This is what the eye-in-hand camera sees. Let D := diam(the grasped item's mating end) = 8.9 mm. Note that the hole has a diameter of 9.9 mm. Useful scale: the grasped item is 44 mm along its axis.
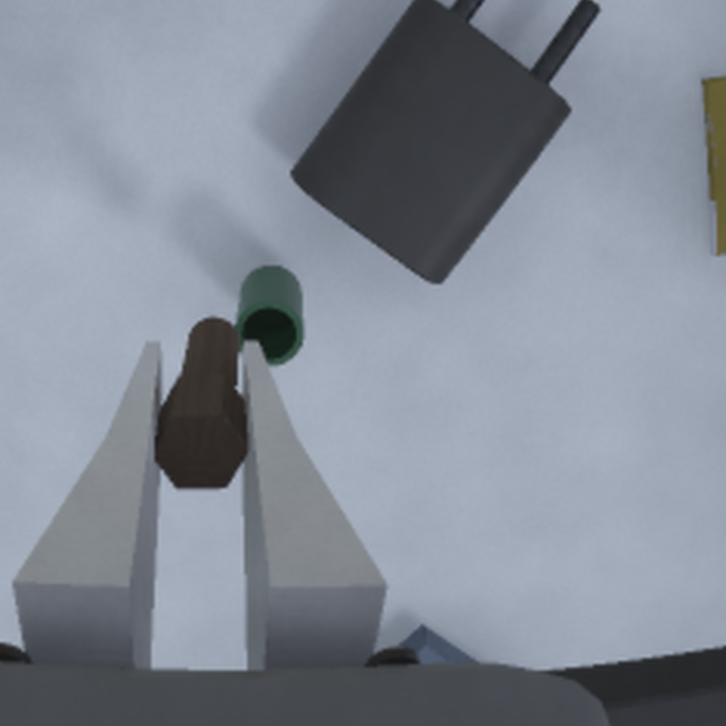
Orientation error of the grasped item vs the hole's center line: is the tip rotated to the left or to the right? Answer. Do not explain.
left
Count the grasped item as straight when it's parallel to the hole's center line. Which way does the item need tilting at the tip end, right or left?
Right
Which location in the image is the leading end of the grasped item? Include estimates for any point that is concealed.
(214, 340)
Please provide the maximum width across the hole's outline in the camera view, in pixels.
55
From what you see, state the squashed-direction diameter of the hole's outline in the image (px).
52
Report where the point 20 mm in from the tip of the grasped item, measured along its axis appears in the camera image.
(208, 383)
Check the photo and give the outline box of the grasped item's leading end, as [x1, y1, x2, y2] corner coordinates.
[192, 319, 235, 360]
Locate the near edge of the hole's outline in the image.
(272, 307)
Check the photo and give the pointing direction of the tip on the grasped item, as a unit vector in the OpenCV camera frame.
[0.10, -0.24, 0.96]
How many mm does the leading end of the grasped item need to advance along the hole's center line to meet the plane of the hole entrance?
5.2 mm
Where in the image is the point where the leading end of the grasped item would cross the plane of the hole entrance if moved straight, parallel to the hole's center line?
(216, 330)
